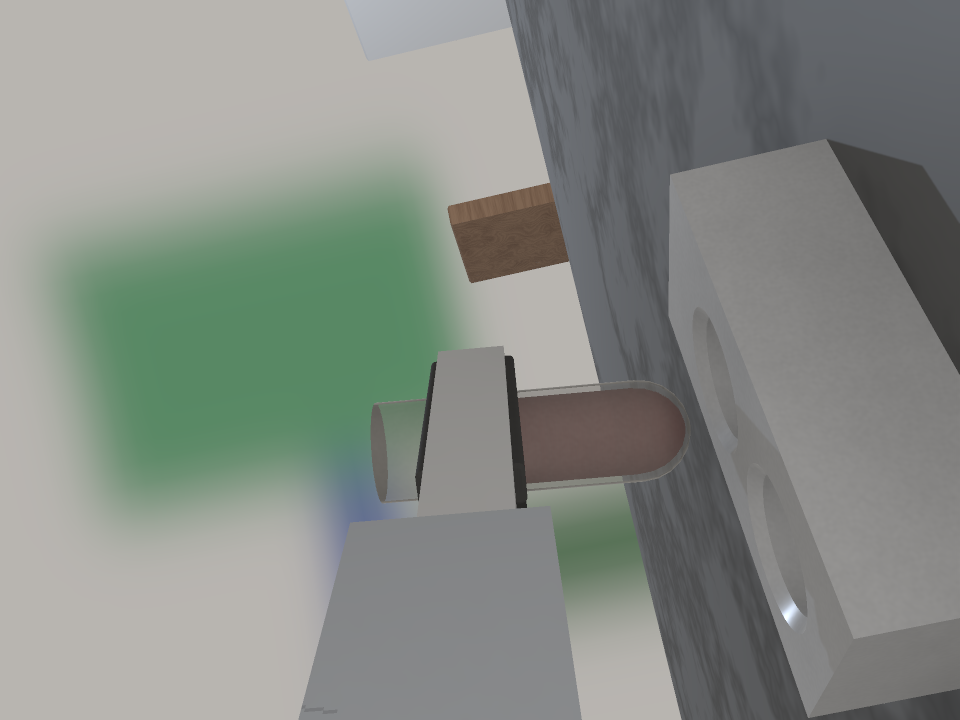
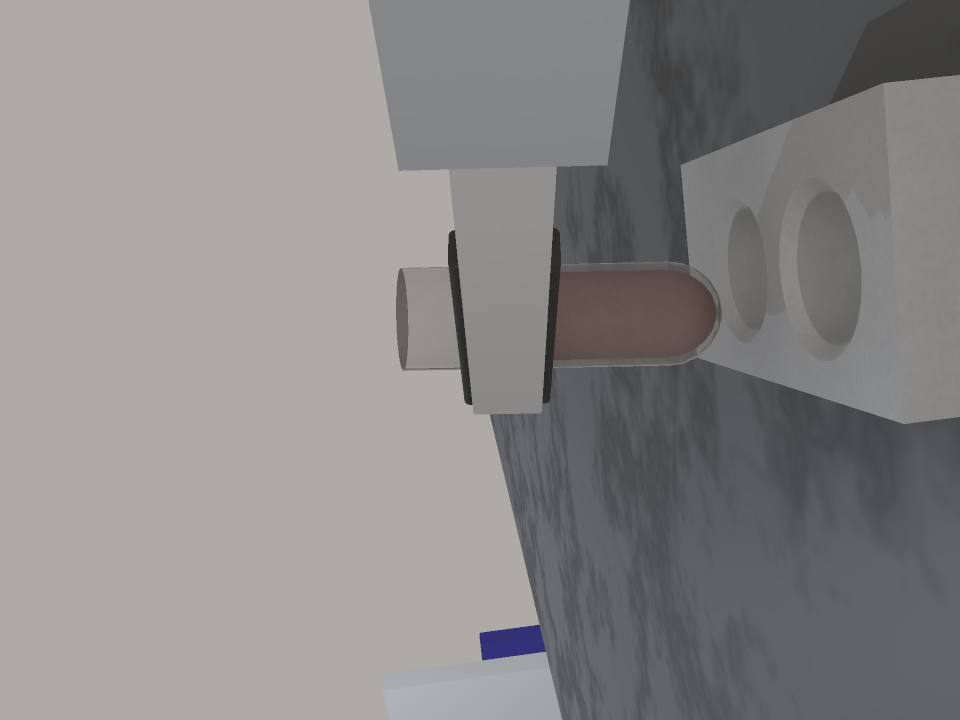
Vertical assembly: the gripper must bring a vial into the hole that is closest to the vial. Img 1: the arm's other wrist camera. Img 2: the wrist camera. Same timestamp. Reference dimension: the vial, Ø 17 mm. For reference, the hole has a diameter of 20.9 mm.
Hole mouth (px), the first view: (713, 380)
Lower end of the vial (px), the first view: (688, 426)
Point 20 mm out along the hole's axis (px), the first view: (593, 406)
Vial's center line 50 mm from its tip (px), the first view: (391, 451)
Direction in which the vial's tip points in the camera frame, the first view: [1.00, -0.09, -0.03]
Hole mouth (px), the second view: (738, 270)
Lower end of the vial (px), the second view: (719, 312)
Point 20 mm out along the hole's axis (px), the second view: (621, 283)
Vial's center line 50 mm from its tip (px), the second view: (414, 319)
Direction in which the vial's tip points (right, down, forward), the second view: [1.00, -0.02, -0.03]
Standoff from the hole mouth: 5.2 mm
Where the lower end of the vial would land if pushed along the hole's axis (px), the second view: (750, 309)
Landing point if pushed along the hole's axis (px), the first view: (719, 419)
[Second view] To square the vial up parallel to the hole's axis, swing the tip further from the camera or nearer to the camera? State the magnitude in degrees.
Further, 5 degrees
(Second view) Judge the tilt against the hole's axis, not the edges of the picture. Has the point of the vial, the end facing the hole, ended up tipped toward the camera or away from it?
Toward the camera
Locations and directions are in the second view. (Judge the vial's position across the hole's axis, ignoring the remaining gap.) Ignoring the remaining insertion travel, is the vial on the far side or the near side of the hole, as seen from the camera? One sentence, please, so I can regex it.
It is on the near side.
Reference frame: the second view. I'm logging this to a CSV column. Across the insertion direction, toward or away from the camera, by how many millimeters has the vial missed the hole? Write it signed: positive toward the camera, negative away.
3.5
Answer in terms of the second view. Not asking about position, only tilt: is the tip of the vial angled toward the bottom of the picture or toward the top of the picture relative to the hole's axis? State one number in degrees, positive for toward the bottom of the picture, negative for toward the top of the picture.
5
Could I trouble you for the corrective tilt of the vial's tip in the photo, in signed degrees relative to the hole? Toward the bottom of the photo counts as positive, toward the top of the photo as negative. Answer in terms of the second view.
-5°
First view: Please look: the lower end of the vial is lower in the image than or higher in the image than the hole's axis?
Lower
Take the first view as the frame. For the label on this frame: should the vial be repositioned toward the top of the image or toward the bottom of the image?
Top
